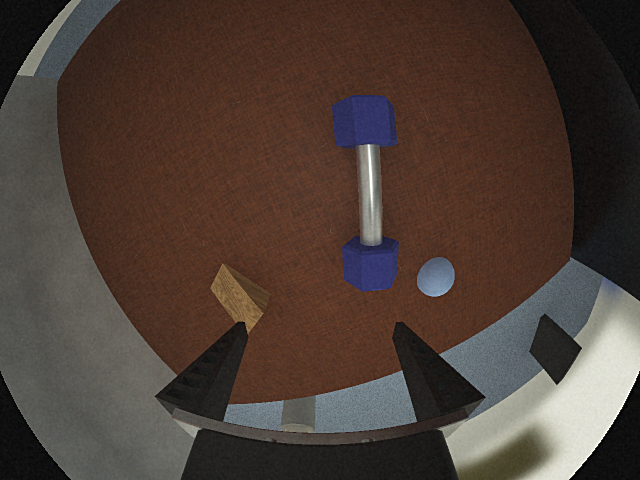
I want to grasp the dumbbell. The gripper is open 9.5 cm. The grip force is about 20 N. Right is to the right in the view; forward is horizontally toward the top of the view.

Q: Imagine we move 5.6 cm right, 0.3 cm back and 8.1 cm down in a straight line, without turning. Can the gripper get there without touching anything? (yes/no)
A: yes
